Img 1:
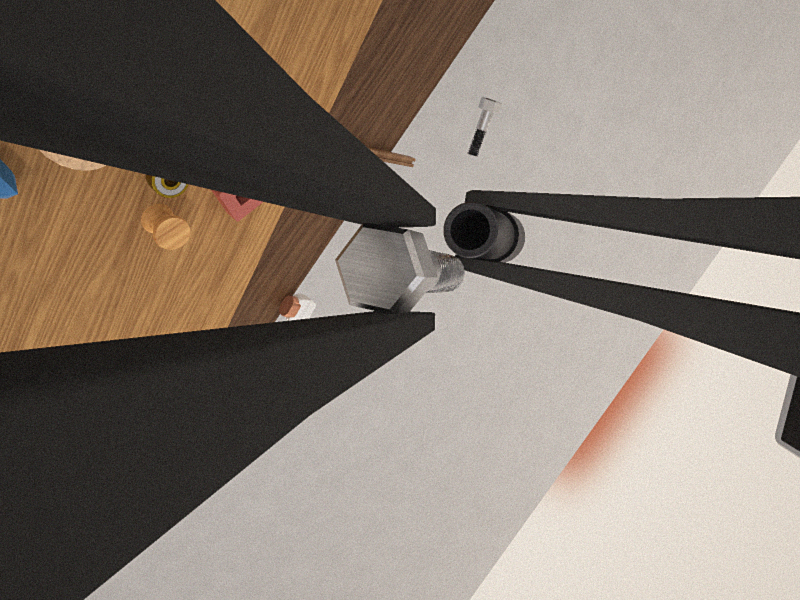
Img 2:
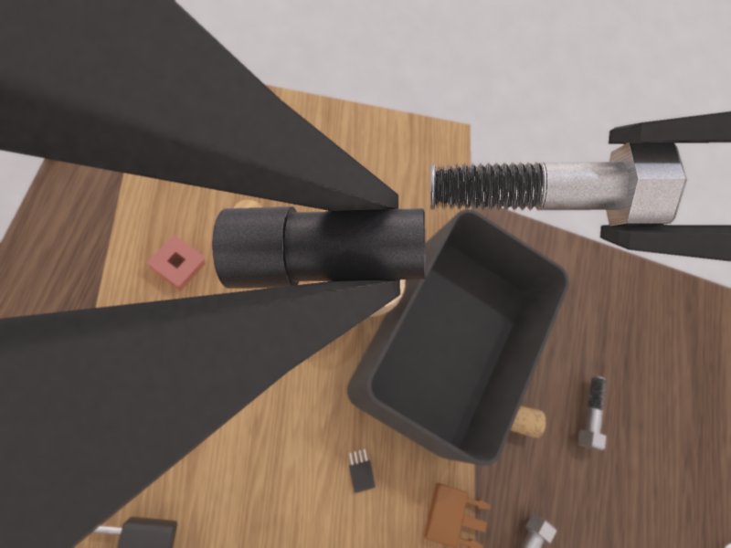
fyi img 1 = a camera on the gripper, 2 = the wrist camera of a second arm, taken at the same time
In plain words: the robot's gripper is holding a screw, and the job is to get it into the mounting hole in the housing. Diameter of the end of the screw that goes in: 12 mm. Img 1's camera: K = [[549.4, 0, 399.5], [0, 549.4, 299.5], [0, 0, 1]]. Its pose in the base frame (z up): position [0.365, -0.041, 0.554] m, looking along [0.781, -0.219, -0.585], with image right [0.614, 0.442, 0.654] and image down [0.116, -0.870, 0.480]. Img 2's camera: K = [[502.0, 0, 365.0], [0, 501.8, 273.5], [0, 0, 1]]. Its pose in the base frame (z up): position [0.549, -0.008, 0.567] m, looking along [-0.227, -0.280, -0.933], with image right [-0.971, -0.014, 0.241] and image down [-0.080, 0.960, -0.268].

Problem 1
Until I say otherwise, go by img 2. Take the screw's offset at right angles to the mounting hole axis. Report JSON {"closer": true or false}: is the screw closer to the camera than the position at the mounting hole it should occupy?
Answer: {"closer": false}
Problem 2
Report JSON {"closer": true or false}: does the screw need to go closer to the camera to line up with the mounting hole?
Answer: {"closer": true}
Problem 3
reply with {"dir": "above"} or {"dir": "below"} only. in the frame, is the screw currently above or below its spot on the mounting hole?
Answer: {"dir": "above"}
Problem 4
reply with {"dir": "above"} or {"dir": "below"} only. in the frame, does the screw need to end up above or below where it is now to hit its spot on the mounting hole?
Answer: {"dir": "below"}
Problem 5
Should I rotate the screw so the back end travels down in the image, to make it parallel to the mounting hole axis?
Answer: no
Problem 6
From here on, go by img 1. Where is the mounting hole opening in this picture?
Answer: [470, 229]
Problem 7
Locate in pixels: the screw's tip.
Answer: [446, 273]
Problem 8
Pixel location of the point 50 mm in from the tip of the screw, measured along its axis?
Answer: [386, 268]
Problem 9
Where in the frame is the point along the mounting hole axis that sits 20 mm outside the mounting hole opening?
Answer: [453, 225]
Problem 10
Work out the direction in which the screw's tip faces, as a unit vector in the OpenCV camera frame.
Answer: [0.35, -0.03, 0.94]
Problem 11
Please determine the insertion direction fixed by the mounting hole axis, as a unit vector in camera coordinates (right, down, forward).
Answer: [0.35, -0.06, 0.94]
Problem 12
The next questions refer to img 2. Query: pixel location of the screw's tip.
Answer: [430, 187]
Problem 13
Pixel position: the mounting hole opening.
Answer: [425, 243]
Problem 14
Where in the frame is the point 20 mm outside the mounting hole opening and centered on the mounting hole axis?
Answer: [509, 241]
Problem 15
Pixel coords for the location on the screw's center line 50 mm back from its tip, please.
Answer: [640, 185]
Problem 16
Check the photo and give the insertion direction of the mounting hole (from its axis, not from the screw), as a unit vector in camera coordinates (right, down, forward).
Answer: [-0.99, 0.02, 0.11]
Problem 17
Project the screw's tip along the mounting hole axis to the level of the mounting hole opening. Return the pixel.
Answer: [423, 187]
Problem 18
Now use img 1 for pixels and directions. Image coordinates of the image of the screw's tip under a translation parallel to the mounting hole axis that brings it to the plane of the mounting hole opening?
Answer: [448, 272]
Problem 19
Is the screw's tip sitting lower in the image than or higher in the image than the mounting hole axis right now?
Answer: lower
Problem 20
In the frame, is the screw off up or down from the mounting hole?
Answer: down
